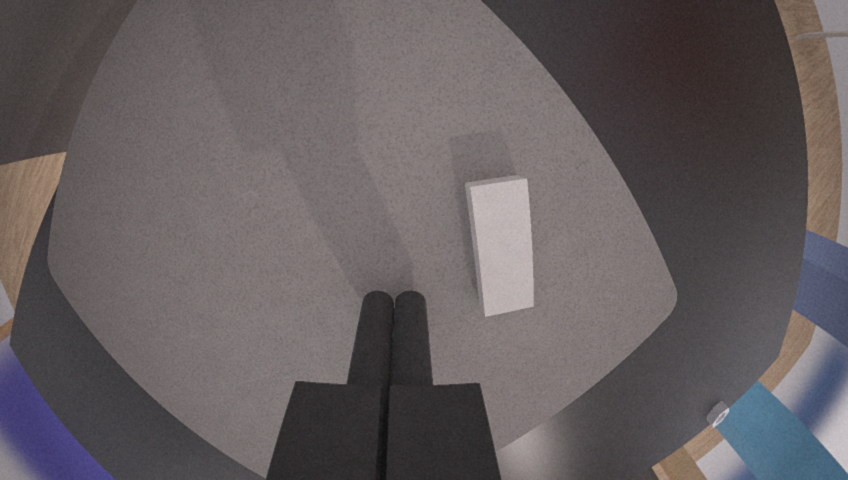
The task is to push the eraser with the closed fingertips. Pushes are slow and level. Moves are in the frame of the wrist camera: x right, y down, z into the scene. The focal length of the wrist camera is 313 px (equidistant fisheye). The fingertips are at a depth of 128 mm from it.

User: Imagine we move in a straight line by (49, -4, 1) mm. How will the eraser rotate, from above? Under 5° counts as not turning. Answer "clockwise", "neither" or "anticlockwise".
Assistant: anticlockwise

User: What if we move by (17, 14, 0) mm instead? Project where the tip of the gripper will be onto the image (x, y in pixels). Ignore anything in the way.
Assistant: (435, 341)
